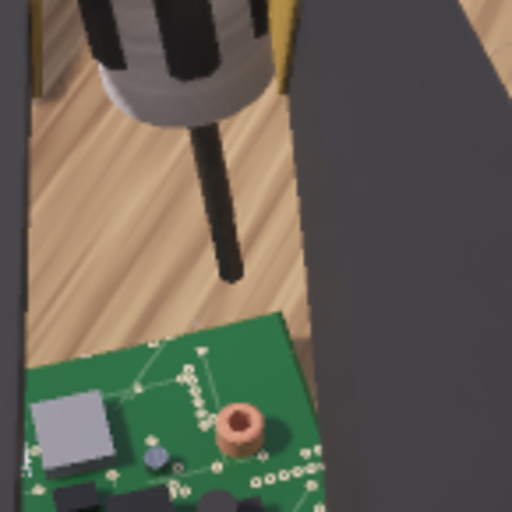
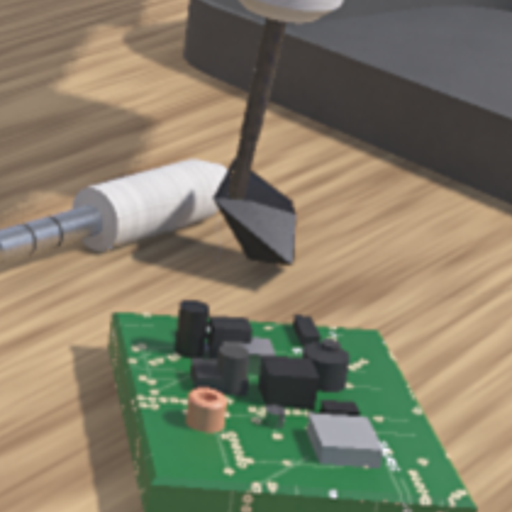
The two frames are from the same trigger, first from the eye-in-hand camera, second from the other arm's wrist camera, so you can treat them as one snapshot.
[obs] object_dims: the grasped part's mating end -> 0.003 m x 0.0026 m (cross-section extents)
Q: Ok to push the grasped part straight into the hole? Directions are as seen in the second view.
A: Not yet. Swing the grasped part's top 6° to the left and 3° away from the viewer, pivoting on its tip. Twist it 11° anticlockwise, as seen from its top. Shift the grasped part 0.6 mm to the left. Then push it straight in.
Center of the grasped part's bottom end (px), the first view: [232, 274]
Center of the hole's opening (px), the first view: [239, 421]
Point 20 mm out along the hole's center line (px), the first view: [238, 339]
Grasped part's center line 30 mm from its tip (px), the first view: [195, 89]
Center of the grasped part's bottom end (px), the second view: [235, 196]
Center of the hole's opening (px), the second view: [207, 396]
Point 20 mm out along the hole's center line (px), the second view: [221, 279]
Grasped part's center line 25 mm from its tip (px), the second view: [270, 45]
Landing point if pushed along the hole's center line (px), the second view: [211, 396]
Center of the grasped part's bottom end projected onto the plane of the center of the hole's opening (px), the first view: [235, 422]
